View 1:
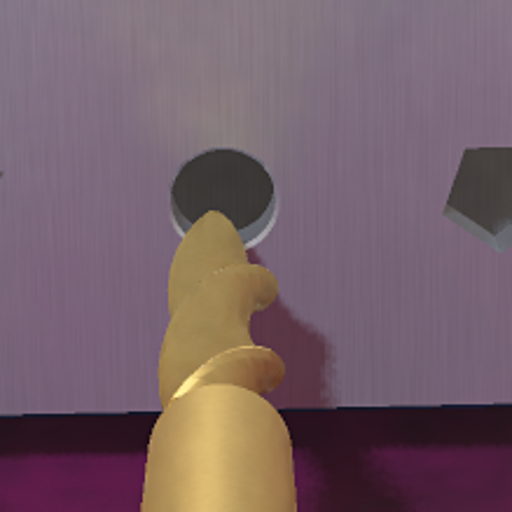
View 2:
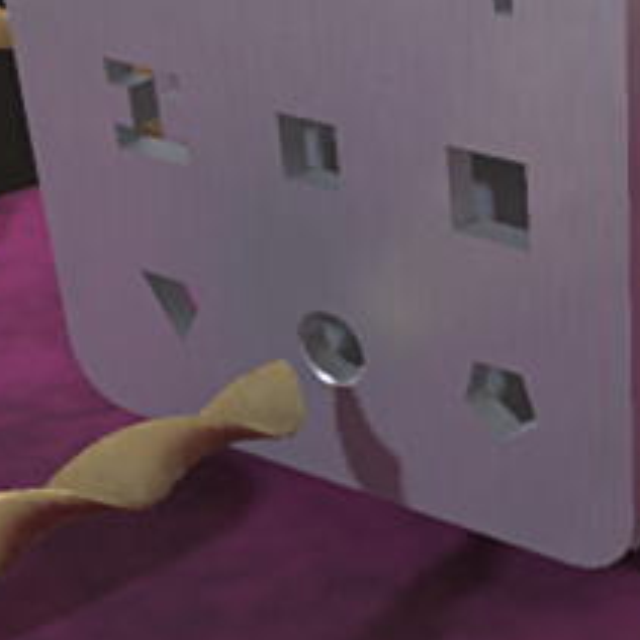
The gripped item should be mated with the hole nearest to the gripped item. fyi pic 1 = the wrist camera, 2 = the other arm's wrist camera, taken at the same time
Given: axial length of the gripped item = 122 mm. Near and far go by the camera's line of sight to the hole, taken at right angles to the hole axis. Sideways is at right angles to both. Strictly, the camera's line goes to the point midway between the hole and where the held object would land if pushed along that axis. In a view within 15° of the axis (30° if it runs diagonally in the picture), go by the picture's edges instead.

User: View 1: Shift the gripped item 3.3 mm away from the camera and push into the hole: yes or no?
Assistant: No. That move goes the wrong way. Tilt the gripped item's back end 8° away from the camera, pivoting on its leading end. Move the gripped item 3.3 mm towards the camera. Then guide it straight in.
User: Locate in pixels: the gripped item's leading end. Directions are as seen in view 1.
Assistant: (223, 260)
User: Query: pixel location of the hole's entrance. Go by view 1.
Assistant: (223, 200)
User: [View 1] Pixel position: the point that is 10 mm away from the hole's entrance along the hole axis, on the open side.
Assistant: (223, 230)
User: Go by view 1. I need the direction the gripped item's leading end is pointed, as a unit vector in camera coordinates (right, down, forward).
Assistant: [-0.01, -0.07, 1.00]
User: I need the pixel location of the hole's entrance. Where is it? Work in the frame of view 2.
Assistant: (330, 348)
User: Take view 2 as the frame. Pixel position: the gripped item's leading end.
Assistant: (289, 395)
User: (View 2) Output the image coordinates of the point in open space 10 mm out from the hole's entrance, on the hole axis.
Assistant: (291, 375)
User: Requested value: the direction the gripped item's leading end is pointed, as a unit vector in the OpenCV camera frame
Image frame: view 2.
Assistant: [0.50, -0.32, 0.81]
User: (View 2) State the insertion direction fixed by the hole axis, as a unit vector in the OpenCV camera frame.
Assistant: [0.49, -0.44, 0.75]
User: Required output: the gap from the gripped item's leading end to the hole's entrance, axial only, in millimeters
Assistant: 11.0 mm
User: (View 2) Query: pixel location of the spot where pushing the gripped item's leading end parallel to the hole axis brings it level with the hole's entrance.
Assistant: (332, 366)
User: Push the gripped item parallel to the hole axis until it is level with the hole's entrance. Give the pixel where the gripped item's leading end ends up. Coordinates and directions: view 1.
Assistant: (223, 226)
